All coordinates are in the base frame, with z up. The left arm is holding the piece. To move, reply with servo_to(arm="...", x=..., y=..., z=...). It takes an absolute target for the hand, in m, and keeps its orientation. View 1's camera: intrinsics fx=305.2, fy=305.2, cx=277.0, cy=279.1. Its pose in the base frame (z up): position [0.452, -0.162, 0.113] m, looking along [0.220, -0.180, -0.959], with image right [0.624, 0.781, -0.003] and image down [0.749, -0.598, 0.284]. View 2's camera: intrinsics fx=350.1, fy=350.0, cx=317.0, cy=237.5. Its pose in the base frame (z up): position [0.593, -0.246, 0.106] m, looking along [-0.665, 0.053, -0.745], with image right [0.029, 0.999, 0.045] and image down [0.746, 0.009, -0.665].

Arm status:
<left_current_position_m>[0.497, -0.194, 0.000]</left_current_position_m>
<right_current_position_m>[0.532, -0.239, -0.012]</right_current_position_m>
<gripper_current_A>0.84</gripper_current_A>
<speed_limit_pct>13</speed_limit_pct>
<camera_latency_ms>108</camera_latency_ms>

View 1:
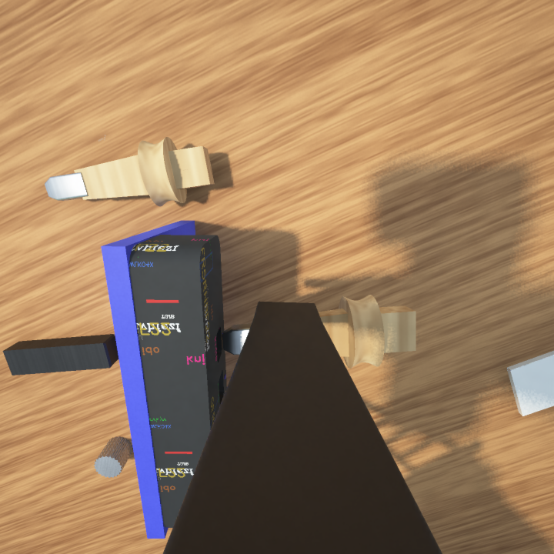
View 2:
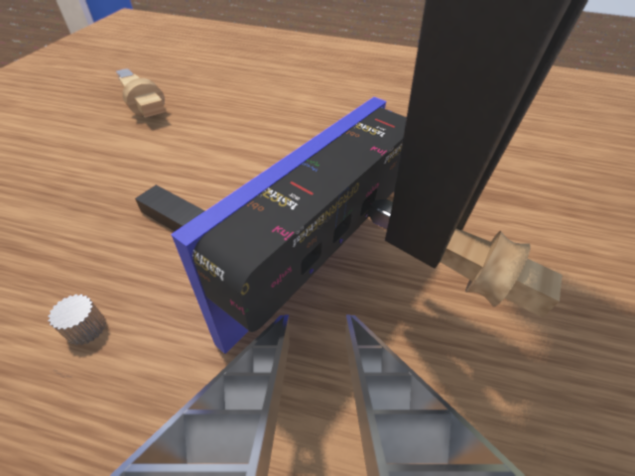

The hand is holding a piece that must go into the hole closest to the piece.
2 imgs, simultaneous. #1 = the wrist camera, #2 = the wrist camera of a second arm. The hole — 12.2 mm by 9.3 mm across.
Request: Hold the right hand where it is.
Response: servo_to(arm="right", x=0.532, y=-0.239, z=-0.012)
